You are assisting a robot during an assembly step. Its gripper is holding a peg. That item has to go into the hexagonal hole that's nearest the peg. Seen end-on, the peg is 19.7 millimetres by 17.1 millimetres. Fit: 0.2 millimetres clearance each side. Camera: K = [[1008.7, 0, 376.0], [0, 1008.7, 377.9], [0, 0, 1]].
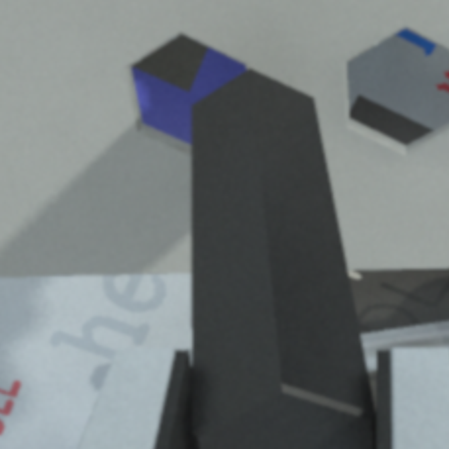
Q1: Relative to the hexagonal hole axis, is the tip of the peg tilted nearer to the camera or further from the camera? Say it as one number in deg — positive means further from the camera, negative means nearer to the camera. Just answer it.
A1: 3.7

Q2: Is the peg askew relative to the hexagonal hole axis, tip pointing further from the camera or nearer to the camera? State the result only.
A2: Further

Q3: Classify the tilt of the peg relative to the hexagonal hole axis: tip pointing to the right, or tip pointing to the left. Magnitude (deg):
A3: Left, 7.1°

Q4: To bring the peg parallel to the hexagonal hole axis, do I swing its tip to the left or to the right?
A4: Right

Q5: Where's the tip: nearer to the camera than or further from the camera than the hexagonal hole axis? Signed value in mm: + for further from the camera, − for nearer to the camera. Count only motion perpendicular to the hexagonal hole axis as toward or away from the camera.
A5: -3.1

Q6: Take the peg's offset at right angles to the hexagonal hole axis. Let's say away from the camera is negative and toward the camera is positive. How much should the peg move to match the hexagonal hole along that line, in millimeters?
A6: -3.1 mm

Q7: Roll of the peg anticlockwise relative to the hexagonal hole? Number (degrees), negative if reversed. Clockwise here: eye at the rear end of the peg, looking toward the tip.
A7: -1.5

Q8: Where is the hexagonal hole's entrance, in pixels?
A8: (191, 99)

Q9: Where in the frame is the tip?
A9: (255, 131)

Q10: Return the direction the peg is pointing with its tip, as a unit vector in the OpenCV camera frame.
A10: [-0.14, -0.67, 0.73]

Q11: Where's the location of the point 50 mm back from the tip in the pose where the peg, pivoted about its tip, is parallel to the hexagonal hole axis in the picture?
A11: (215, 371)
